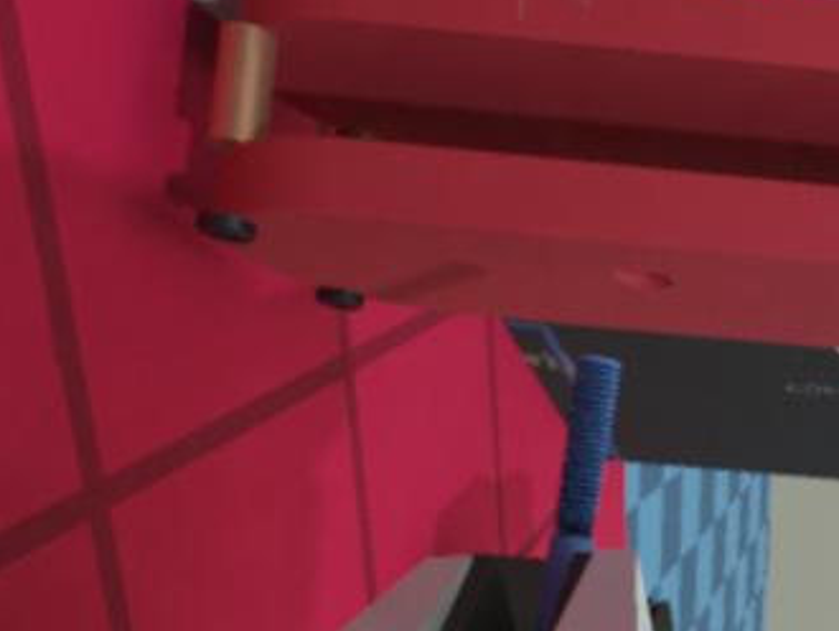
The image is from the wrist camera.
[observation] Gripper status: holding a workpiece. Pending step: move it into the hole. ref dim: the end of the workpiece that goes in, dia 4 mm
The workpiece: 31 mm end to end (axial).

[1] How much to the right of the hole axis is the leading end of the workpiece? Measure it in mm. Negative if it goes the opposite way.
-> -3
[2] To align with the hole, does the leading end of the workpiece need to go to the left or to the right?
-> Right
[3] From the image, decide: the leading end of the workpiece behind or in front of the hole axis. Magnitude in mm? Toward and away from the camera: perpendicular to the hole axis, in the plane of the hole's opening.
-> In front, 20 mm
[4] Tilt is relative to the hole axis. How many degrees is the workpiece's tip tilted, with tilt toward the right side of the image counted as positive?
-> 3°
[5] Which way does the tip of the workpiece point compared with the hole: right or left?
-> Right
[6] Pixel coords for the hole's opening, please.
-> [643, 279]
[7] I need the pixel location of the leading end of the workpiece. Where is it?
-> [598, 360]
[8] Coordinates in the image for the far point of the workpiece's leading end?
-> [598, 365]
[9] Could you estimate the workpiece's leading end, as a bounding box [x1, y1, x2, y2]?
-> [575, 354, 621, 366]
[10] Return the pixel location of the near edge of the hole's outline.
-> [644, 273]
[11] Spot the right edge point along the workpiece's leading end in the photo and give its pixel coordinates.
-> [621, 365]
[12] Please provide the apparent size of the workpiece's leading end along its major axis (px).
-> 47 px
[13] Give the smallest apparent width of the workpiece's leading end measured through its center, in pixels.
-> 9 px
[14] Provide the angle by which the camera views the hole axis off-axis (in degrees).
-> 75°
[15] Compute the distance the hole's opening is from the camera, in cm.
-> 14.6 cm
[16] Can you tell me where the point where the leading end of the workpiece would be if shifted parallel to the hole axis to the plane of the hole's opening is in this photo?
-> [613, 214]
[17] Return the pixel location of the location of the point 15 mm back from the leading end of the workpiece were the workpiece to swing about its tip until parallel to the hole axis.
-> [582, 526]
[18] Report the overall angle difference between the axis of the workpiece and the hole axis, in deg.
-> 3°
